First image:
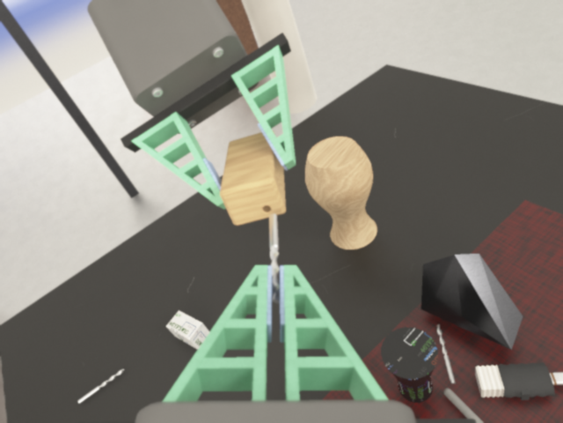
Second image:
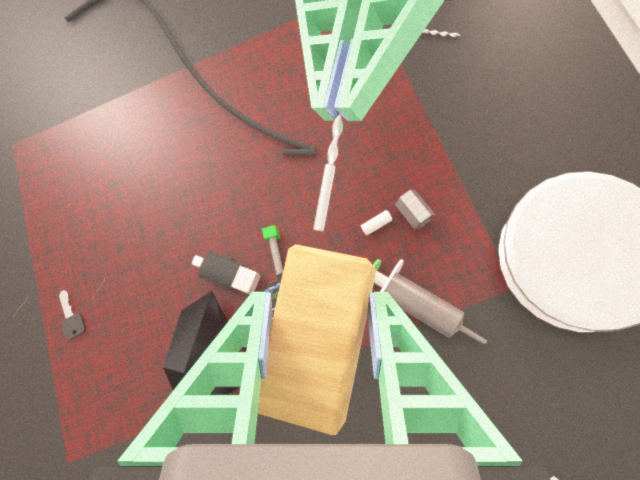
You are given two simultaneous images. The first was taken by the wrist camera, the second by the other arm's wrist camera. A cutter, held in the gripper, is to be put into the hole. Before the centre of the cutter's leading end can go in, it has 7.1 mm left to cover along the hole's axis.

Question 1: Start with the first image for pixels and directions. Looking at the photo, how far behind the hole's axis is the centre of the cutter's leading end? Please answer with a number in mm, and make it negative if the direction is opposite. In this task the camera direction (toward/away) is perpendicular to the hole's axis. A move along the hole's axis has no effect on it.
-1.4
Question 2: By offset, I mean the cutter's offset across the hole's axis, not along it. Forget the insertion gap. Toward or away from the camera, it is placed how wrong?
Too much toward the camera
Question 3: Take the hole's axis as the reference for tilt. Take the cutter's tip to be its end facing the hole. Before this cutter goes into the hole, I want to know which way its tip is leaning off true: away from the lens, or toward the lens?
Away from the lens
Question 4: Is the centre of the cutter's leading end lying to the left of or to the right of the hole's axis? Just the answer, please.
right
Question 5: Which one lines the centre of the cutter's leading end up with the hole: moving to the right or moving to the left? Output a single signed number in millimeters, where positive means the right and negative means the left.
-2.8
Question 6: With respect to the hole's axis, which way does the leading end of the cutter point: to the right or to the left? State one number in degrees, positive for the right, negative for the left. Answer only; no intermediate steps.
-1
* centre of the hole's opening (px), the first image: [266, 209]
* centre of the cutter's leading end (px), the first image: [273, 216]
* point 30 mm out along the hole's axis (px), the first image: [266, 254]
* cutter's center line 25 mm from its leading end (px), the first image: [274, 253]
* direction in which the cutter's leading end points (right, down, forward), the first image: [-0.04, -0.56, 0.83]
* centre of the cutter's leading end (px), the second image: [318, 231]
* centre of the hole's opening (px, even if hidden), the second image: [322, 253]
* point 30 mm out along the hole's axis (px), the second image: [341, 166]
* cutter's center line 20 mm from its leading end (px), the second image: [329, 172]
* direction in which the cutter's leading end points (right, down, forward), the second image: [-0.18, 0.98, -0.09]
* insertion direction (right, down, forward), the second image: [-0.21, 0.97, -0.11]
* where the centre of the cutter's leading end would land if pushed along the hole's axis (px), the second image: [313, 251]
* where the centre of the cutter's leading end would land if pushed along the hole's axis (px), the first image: [272, 207]
